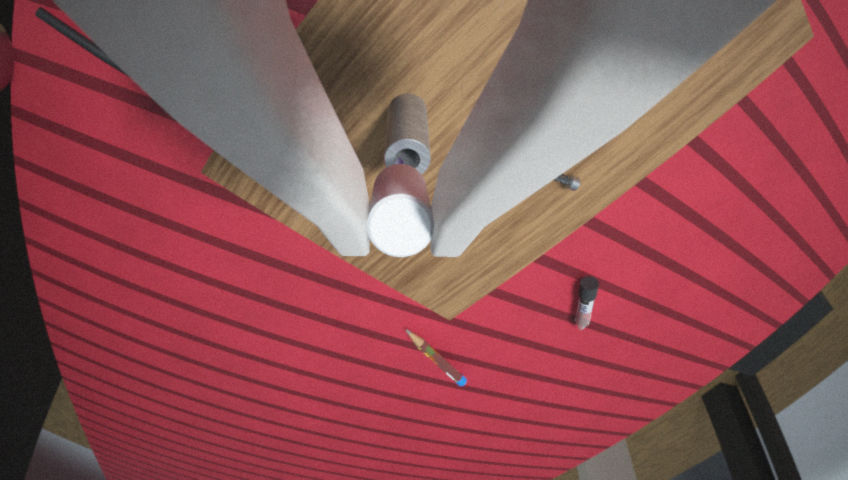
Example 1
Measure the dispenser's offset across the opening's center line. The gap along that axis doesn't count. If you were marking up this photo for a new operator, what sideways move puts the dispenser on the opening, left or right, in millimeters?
Right, 3 mm
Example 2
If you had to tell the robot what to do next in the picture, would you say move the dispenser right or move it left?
I'd say move it right.
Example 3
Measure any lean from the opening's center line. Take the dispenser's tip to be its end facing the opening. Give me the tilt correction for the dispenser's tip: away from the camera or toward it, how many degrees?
Toward the camera, 18.3°
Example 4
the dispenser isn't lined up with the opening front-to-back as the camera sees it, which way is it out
forward, toward the camera
